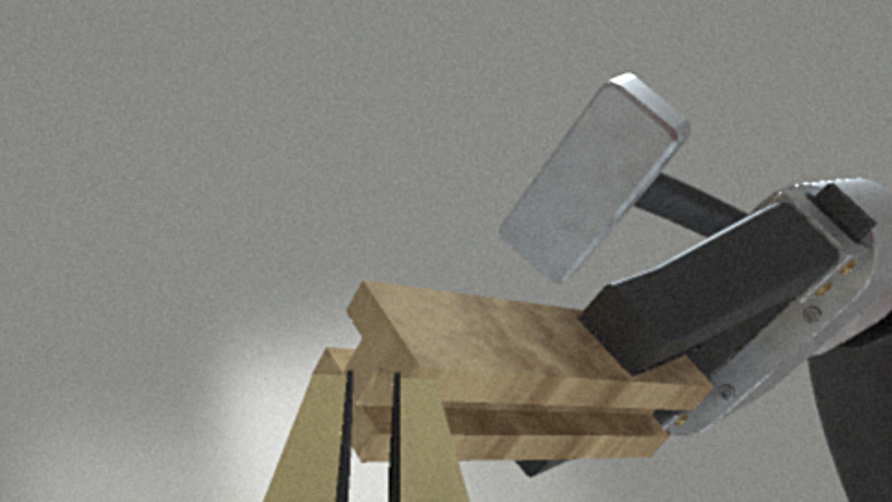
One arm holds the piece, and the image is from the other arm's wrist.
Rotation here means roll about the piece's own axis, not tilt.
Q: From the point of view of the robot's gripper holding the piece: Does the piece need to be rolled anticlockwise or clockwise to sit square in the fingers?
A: anticlockwise
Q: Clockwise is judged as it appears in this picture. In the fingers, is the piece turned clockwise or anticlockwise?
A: anticlockwise
